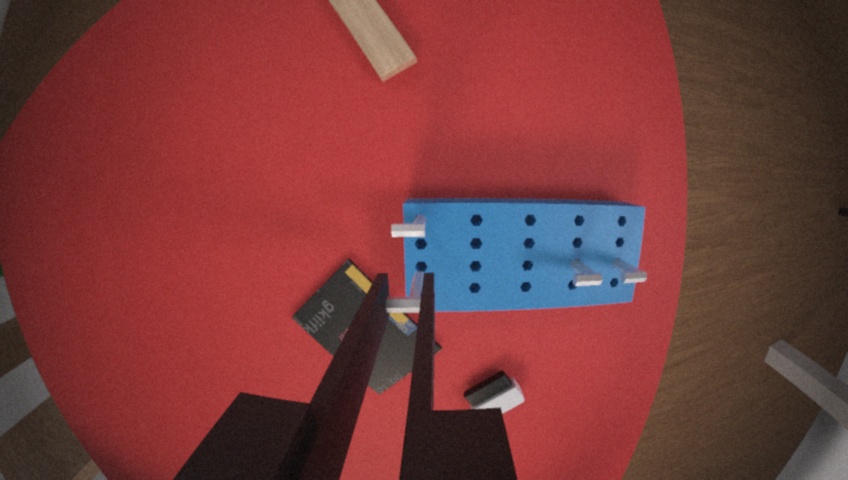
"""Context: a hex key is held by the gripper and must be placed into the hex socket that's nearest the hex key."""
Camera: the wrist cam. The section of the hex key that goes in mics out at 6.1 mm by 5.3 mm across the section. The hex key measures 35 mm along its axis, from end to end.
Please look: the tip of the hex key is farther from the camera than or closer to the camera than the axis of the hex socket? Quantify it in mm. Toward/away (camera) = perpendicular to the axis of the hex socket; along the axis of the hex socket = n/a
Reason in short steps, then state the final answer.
Tip at [419, 276], hex socket at [421, 266]
Gap along the axis ≈ 17.2 mm
Pushed straight in, it lands at [421, 265]
Its miss has a component of 1.1 px closer to the camera
Scale that way ≈ 1.81 px/mm
Offset = 1.1 / 1.81 = 0.6 mm
Final answer: closer, 0.6 mm
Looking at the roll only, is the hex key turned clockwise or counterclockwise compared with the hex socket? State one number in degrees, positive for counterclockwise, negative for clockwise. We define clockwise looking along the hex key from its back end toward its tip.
1
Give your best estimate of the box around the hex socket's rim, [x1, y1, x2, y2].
[415, 261, 427, 272]
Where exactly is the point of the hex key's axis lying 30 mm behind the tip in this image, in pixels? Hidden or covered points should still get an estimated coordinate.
[416, 302]
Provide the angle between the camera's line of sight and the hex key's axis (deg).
20°
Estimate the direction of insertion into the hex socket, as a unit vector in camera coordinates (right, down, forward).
[0.04, -0.22, 0.97]
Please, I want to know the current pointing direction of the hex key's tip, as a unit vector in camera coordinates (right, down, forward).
[0.03, -0.22, 0.97]
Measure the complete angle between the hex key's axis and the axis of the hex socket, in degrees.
0°
